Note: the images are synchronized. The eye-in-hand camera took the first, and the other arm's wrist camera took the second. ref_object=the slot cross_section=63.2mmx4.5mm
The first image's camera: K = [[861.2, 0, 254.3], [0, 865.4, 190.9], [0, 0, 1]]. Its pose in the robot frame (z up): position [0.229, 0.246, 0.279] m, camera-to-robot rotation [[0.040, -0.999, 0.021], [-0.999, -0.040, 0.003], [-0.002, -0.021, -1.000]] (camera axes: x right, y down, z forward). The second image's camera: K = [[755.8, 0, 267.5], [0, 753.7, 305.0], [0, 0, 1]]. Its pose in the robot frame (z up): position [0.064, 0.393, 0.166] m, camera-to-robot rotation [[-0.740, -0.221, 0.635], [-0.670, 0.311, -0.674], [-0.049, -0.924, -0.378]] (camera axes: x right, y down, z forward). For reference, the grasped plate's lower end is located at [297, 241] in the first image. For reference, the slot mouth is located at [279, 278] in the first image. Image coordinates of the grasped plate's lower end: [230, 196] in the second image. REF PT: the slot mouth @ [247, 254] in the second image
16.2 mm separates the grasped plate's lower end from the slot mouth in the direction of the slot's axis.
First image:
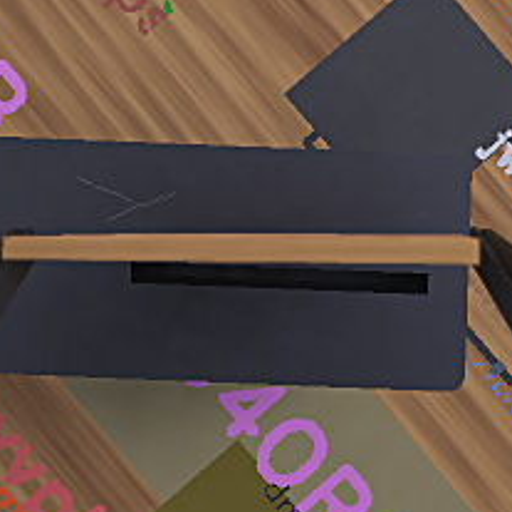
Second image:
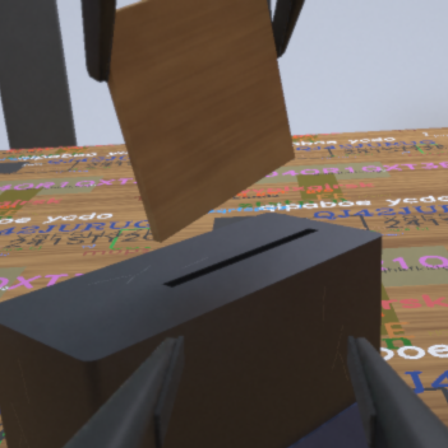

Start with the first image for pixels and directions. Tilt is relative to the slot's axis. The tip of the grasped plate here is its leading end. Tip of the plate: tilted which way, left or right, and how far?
11° to the right
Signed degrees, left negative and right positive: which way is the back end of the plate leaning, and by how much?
-11°
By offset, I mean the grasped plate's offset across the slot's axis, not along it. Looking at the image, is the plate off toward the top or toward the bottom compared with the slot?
It's off toward the top of the image.
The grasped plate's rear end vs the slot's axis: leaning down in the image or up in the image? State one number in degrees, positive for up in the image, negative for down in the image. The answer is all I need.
1
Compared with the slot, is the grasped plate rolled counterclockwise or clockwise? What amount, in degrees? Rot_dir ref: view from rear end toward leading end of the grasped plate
2° counterclockwise
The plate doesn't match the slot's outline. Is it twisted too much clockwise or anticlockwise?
anticlockwise
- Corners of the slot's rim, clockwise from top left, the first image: [131, 261], [428, 273], [427, 294], [130, 282]
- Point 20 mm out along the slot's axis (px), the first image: [282, 286]
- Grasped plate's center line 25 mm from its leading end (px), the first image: [274, 244]
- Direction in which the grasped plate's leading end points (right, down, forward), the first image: [0.20, 0.04, 0.98]
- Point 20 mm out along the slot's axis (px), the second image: [243, 189]
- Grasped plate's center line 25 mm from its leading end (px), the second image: [211, 115]
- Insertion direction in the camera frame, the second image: [0.05, 0.92, 0.38]
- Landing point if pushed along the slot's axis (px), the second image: [233, 247]
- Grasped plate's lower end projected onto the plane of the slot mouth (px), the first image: [293, 239]
